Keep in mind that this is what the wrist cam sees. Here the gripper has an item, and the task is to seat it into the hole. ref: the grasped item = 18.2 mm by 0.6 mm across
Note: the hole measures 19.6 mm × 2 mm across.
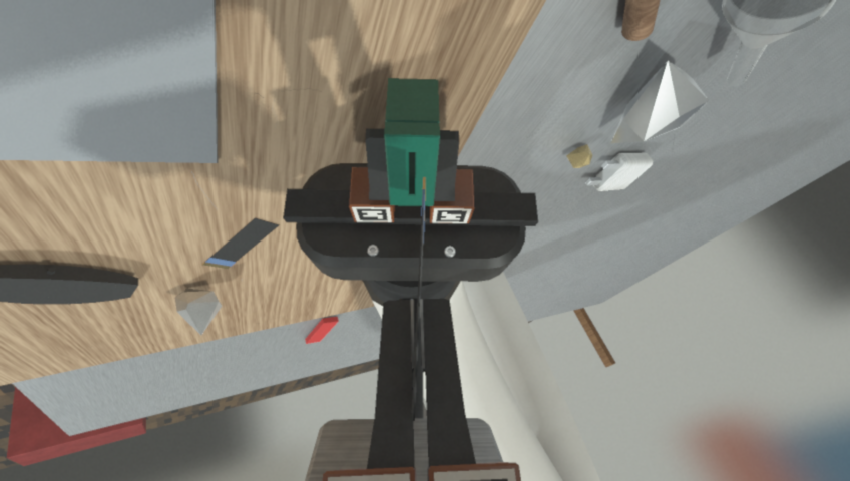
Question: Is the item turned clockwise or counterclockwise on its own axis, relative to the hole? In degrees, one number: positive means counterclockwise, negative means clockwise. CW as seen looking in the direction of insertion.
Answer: 1
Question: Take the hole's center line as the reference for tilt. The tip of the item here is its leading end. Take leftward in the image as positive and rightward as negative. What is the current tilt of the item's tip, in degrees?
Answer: -2°
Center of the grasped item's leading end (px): (424,197)
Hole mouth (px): (411,175)
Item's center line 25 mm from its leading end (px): (420,275)
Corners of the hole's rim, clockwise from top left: (408,152), (415,153), (414,195), (408,195)
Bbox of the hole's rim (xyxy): [408, 152, 415, 195]
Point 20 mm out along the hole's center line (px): (410,232)
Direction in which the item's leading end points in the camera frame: [0.04, -0.86, 0.50]
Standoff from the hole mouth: 8 mm
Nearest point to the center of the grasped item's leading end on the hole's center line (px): (411,197)
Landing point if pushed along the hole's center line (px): (424,175)
